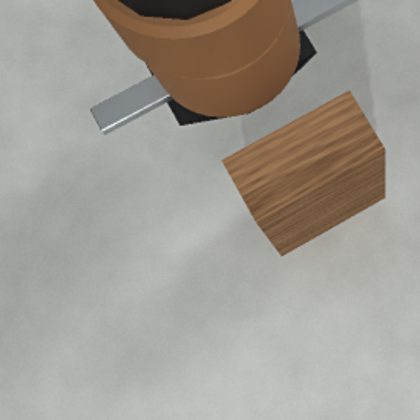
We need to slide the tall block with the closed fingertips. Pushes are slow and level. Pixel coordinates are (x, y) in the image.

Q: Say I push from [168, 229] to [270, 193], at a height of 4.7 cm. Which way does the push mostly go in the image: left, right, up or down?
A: right

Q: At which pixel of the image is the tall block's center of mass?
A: [312, 181]

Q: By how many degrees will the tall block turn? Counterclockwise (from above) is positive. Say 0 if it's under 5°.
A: 0
